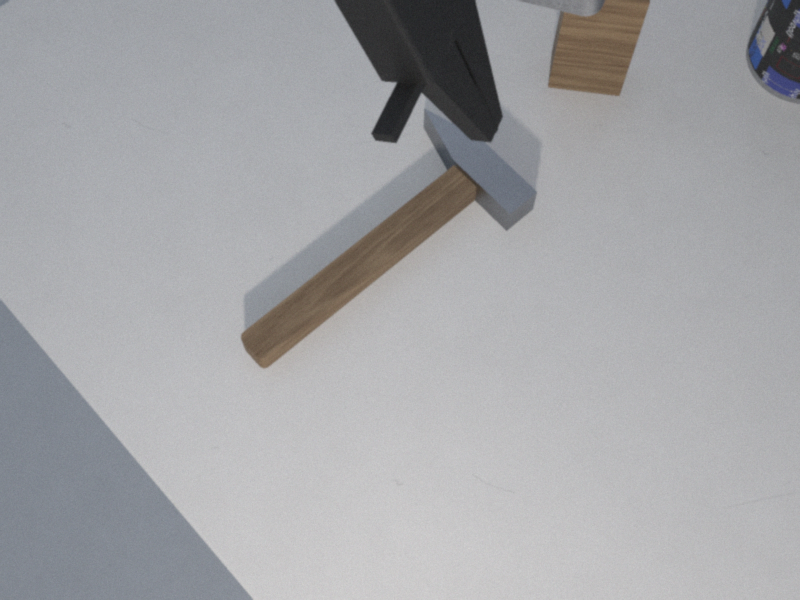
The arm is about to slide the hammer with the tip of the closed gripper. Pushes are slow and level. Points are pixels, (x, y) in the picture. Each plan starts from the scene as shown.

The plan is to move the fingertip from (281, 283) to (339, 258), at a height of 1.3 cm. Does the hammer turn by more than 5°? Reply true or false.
false

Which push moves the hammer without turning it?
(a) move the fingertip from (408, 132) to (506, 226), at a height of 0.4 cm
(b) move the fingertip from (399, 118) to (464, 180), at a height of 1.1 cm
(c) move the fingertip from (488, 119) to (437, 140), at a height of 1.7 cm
(b)

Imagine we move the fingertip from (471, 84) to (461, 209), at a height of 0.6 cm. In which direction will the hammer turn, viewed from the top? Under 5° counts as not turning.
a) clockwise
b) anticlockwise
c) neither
b

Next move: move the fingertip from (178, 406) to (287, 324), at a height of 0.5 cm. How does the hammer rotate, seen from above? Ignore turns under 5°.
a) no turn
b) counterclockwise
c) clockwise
a
